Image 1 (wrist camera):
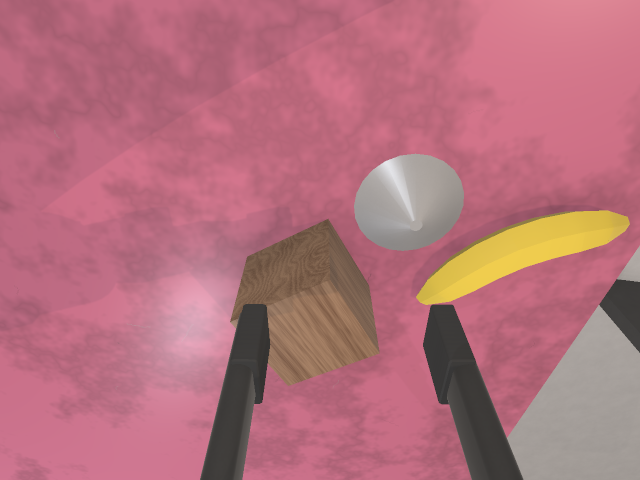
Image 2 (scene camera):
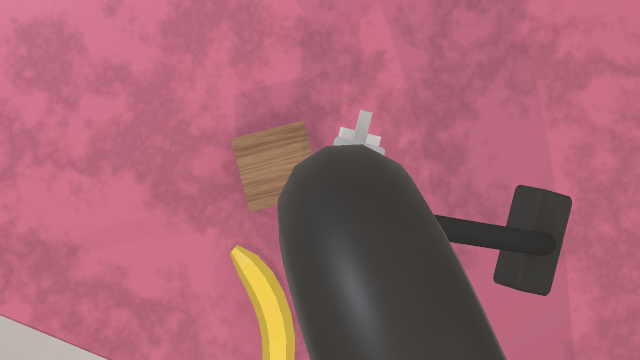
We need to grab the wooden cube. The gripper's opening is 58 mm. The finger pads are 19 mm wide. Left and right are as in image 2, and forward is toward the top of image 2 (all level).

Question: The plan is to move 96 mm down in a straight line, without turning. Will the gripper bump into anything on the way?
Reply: Yes.
